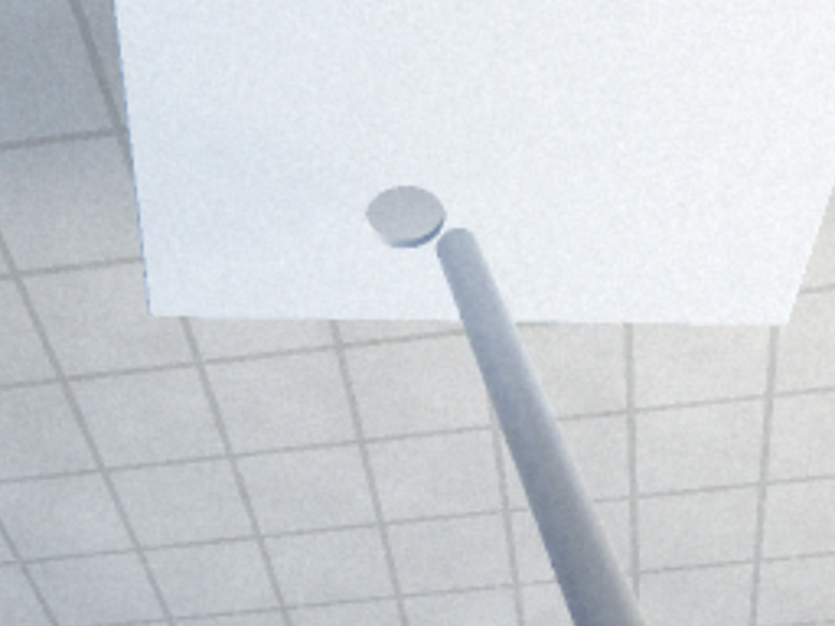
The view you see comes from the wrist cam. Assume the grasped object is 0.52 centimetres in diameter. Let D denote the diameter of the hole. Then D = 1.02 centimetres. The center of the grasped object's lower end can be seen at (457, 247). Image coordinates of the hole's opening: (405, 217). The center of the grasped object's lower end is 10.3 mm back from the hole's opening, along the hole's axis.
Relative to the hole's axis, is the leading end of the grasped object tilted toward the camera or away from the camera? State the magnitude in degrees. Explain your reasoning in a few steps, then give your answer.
If it were straight, the grasped object would be seen about 40° from end-on
It's seen about 30° from end-on
Its back end leans 40 - 30 = 10° toward the camera, so its leading end points away from the camera
=> Away, 10°
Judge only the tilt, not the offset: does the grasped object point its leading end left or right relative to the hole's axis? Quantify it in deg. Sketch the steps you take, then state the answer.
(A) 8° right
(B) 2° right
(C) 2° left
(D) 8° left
Leading end at (457, 247)
50 mm back along its center line: (570, 526)
If it were straight, that would be at (495, 610)
The difference has a component of 77.9 px right
At about 11.78 px/mm, that's 77.9 / 11.78 = 6.6 mm
Its back end leans asin(6.6 / 50) = 8° that way, so its leading end points left
=> D
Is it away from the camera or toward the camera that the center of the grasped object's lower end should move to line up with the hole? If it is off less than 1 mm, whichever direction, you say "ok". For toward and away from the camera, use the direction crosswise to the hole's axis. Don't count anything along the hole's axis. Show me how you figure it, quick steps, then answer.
Leading end at (457, 247), hole at (405, 217)
Gap along the axis ≈ 10.3 mm
Pushed straight in, it lands at (451, 195)
Its miss has a component of 18.9 px toward the camera
Scale that way ≈ 6.23 px/mm
Offset = 18.9 / 6.23 = 3.0 mm
=> Away
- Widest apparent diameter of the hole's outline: 80 px
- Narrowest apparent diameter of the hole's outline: 62 px
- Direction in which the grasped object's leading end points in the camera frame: [-0.12, -0.46, 0.88]
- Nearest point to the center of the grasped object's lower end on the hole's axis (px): (408, 270)
